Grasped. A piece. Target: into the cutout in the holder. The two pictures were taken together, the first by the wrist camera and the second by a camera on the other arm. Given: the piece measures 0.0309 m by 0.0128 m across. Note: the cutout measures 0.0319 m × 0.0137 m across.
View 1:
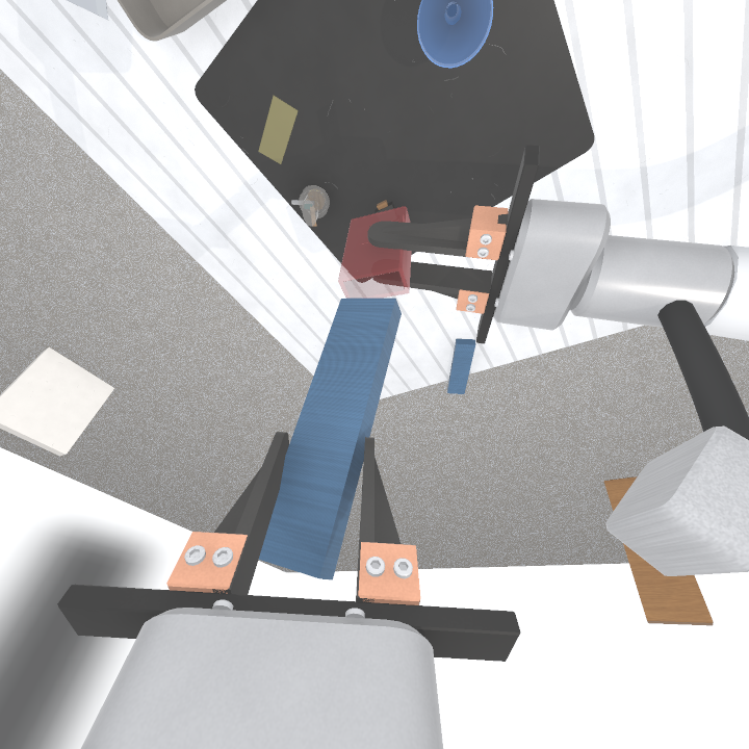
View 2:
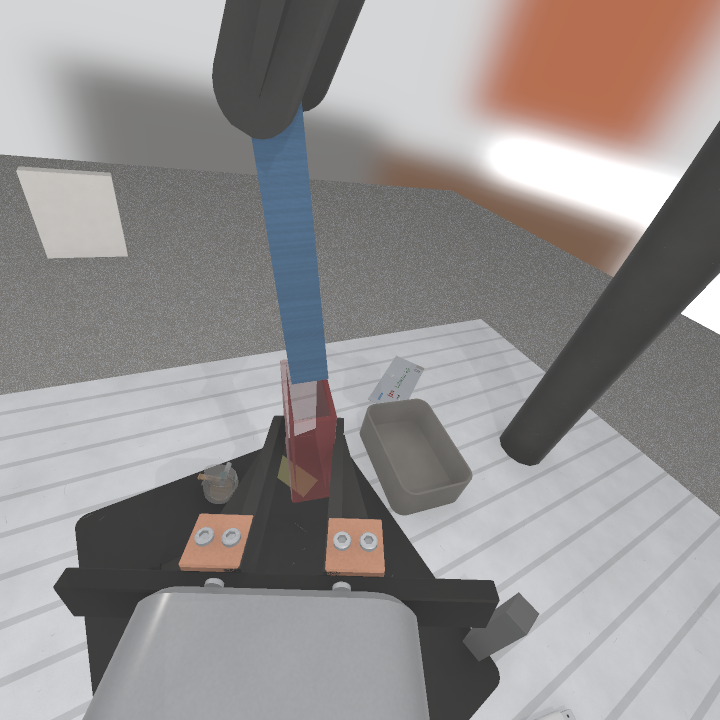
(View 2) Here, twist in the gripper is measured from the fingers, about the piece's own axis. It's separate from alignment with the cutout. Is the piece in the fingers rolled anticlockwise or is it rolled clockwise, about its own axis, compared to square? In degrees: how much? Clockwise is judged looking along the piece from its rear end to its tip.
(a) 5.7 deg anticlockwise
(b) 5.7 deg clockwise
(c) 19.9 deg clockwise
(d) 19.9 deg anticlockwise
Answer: d

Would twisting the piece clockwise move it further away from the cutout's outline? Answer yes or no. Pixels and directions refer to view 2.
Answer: Yes

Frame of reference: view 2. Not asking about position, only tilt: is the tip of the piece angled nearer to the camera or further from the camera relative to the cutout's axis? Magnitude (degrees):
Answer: 10.1 deg nearer

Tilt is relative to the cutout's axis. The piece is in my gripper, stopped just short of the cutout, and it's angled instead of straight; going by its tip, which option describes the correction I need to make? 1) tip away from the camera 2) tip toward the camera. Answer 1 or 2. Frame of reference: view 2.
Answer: 1

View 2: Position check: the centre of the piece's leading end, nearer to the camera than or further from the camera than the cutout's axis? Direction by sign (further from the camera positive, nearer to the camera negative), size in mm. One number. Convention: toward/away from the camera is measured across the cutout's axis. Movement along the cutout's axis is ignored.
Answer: 0

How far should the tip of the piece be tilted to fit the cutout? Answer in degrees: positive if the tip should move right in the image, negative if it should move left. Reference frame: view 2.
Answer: -6.2°

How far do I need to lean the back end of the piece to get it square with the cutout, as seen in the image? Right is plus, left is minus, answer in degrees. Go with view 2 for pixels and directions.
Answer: 6.2°
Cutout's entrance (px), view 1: [373, 286]
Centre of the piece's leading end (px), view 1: [371, 305]
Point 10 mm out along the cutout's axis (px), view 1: [372, 299]
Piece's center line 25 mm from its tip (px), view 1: [359, 345]
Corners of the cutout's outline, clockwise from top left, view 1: [342, 282], [398, 271], [404, 290], [351, 300]
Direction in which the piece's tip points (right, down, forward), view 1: [0.25, -0.87, 0.43]
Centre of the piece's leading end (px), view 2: [306, 359]
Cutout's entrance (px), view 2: [306, 387]
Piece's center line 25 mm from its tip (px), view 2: [297, 297]
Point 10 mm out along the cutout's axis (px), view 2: [306, 369]
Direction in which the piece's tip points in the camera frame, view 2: [0.04, 0.85, 0.52]
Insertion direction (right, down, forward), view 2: [-0.08, 0.76, 0.65]
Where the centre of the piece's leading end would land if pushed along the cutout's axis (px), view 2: [306, 387]
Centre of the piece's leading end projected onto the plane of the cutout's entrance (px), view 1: [373, 286]
